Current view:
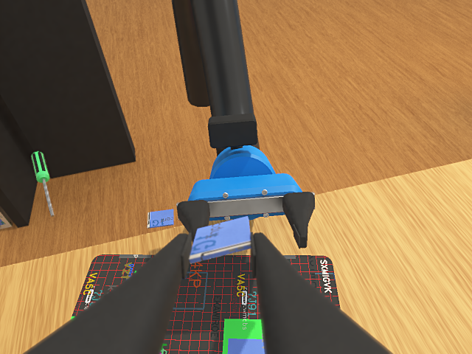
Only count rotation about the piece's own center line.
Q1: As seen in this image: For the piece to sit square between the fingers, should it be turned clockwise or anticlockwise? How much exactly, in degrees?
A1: 14° clockwise

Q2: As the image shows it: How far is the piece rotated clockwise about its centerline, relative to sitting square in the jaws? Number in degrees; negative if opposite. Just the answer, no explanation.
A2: -14
